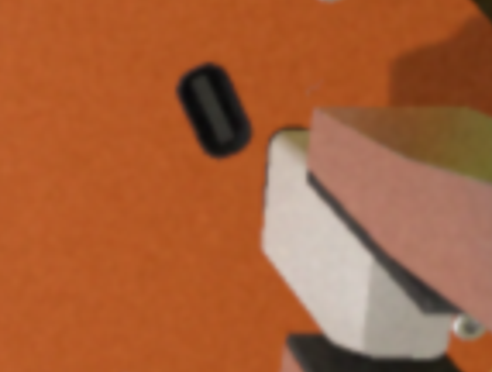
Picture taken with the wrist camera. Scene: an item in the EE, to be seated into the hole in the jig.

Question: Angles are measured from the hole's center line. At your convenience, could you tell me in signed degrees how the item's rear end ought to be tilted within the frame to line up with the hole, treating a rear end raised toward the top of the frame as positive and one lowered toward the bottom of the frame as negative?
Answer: -4.8°
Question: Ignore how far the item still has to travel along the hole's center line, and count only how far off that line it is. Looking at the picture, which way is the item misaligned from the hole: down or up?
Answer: Down
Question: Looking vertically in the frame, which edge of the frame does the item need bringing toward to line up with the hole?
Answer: The top edge
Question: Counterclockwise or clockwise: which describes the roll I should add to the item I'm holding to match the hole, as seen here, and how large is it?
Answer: Counterclockwise, 27.8°.
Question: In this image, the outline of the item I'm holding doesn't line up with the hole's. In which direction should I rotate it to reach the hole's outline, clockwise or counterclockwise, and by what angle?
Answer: Counterclockwise, 27.8°.
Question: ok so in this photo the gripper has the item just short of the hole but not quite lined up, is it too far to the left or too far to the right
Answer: too far to the right
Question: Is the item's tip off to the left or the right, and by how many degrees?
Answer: The right, 2.0°
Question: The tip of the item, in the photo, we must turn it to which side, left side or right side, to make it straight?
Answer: left
